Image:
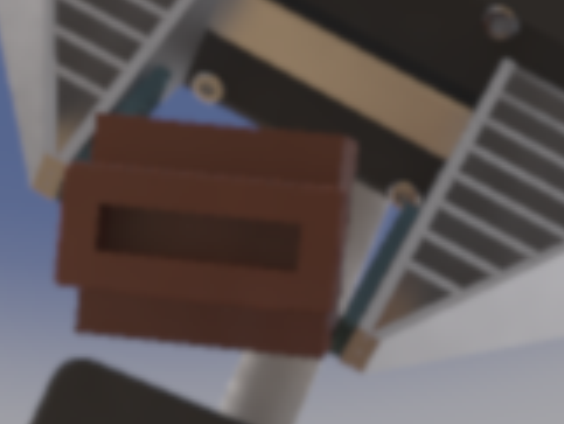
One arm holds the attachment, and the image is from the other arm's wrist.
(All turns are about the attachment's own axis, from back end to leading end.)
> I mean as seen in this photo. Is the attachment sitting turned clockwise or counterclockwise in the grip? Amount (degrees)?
counterclockwise, 23°
